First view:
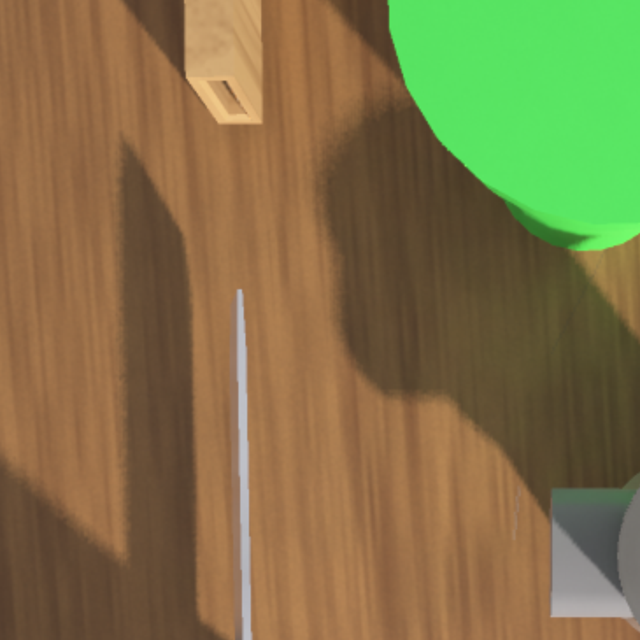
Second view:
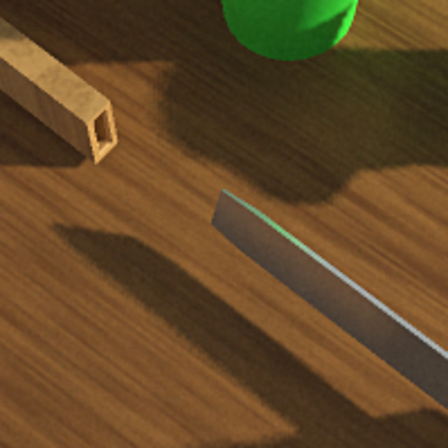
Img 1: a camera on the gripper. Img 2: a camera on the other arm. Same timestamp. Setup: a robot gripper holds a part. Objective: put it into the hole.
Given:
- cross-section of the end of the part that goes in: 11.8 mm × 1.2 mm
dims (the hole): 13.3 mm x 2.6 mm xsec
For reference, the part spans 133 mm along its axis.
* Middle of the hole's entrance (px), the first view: [226, 101]
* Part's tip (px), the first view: [236, 297]
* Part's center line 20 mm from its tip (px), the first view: [238, 437]
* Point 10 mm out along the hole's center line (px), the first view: [226, 171]
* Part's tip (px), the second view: [216, 206]
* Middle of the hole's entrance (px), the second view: [102, 133]
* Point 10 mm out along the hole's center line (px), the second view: [139, 162]
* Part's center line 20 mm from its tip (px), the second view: [297, 267]
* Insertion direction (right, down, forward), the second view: [-0.75, -0.58, 0.31]
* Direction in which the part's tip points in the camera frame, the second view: [-0.76, -0.58, 0.31]
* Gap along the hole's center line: 28.6 mm
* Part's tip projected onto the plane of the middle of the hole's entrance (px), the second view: [107, 121]
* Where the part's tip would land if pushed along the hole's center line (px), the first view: [234, 95]
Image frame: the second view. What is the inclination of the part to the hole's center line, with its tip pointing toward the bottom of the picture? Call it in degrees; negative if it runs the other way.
0
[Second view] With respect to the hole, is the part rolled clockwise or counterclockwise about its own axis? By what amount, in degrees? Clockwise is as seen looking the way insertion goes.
20° clockwise
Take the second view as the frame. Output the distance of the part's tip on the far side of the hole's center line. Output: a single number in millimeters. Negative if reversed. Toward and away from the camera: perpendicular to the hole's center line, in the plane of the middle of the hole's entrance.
-1.6
